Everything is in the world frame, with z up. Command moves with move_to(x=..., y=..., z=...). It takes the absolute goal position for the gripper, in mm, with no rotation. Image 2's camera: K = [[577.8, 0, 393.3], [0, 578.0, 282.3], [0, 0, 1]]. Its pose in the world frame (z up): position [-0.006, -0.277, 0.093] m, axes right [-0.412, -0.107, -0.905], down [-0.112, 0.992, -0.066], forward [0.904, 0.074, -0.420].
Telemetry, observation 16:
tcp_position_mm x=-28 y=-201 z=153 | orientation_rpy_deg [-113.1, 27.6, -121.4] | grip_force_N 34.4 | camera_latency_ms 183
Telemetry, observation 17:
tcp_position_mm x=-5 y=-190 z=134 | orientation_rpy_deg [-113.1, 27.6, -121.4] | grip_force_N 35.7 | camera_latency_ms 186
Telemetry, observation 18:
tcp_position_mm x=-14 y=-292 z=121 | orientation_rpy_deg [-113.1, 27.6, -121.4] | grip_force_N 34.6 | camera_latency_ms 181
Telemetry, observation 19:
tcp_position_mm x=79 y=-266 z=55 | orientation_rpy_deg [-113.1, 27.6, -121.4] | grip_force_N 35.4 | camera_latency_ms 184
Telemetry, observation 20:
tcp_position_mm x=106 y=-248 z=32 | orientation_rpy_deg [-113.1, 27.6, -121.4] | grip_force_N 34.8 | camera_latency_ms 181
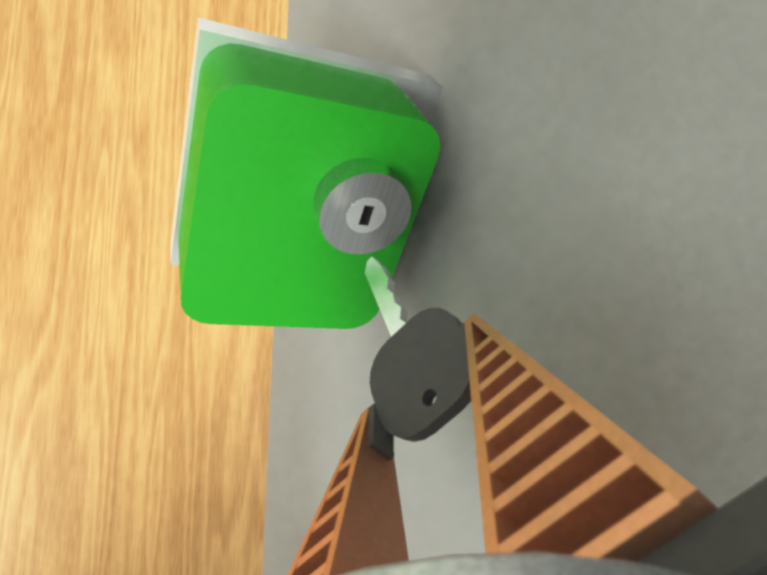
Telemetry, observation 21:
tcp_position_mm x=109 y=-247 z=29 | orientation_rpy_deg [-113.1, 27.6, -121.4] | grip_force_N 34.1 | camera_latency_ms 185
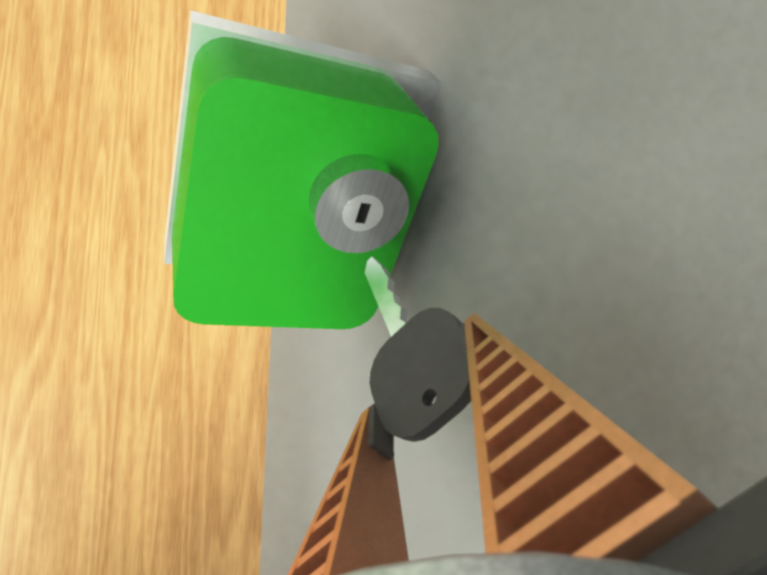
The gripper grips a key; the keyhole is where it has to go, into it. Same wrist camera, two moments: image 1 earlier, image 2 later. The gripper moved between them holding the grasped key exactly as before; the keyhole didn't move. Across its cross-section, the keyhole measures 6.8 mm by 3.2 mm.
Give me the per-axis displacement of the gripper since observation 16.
x=137 y=-46 z=-124
